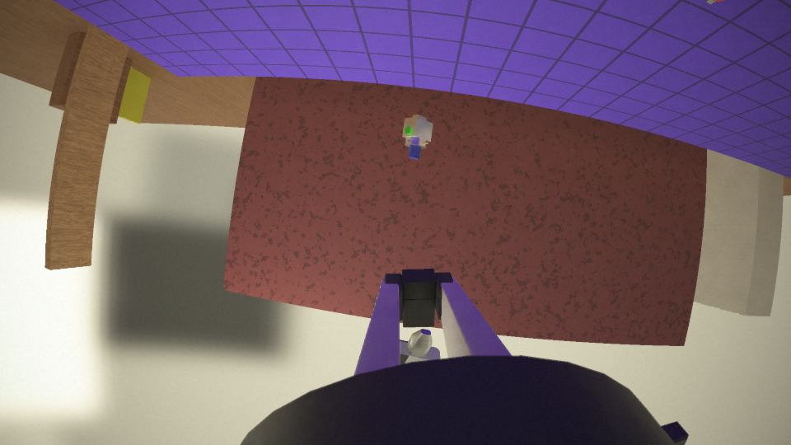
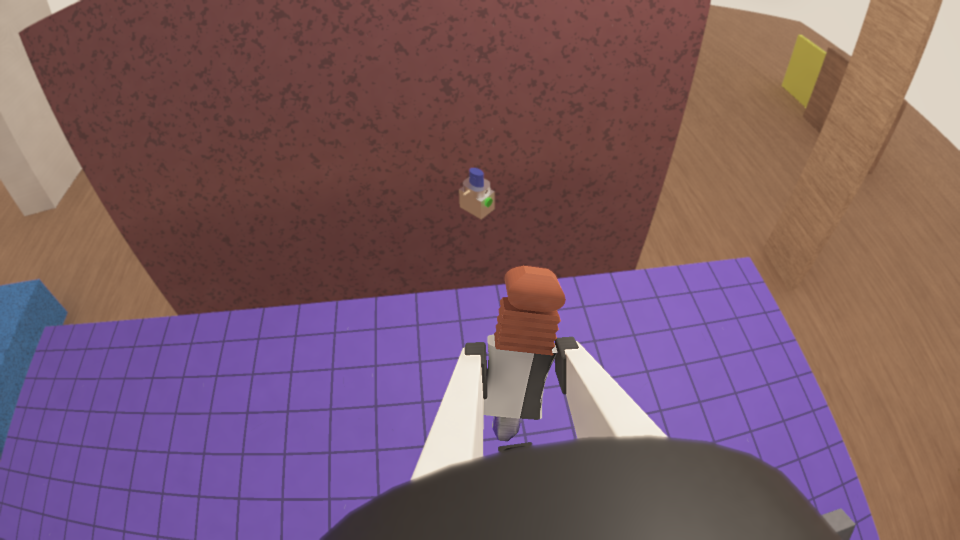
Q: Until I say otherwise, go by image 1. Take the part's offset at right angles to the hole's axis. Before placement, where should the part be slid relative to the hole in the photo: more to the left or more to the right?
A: It should be slid more to the left.
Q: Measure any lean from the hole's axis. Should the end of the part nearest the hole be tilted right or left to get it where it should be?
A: left
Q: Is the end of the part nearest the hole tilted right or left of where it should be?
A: right
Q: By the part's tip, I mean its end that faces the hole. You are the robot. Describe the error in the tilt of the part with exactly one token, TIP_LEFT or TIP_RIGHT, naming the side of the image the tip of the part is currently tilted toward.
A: TIP_RIGHT
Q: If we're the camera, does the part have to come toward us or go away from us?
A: toward us
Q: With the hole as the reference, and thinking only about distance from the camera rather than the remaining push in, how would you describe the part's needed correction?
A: Closer to the camera
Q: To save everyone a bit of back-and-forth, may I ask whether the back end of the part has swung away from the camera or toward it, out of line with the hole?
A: Away
